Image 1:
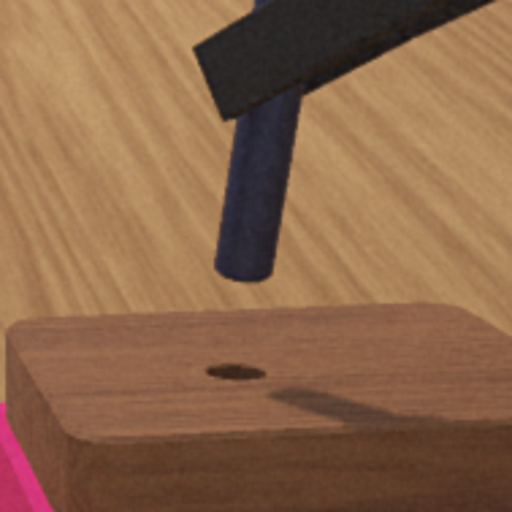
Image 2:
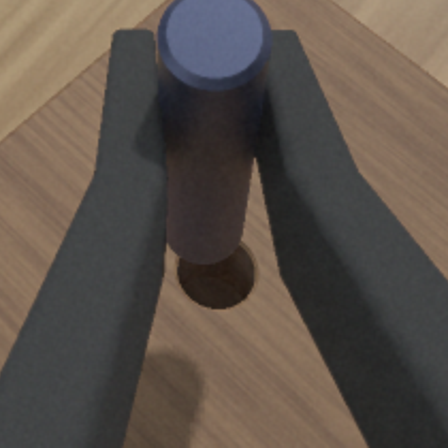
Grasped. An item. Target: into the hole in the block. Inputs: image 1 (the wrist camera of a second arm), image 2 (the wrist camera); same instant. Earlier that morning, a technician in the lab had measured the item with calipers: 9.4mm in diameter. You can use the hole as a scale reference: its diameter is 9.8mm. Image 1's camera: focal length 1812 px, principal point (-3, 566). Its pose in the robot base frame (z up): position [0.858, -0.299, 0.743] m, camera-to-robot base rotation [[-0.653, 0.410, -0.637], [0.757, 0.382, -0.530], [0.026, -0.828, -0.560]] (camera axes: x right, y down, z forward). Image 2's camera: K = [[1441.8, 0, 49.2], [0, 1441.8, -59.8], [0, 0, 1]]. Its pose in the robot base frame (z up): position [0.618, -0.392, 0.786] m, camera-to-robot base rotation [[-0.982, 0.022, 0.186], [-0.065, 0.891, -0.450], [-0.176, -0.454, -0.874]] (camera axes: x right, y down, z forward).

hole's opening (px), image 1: (237, 371)
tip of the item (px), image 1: (242, 274)
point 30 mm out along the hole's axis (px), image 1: (245, 185)
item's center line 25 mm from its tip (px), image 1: (267, 117)
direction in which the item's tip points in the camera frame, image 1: [-0.09, 0.87, 0.49]
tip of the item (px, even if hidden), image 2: (202, 226)
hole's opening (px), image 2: (216, 270)
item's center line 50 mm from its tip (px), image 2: (213, 57)
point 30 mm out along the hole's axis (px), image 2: (237, 157)
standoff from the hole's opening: 17 mm
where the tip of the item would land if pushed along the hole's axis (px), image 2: (193, 284)
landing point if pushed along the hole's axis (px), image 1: (237, 377)

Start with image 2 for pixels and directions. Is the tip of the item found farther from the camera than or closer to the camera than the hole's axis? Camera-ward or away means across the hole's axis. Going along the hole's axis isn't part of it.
closer

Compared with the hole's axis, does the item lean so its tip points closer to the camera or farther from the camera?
farther

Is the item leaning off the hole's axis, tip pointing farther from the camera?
yes

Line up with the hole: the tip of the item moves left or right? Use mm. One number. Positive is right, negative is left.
3

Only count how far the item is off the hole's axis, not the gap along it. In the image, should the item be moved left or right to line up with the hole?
Right

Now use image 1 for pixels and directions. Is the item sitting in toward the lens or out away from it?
in
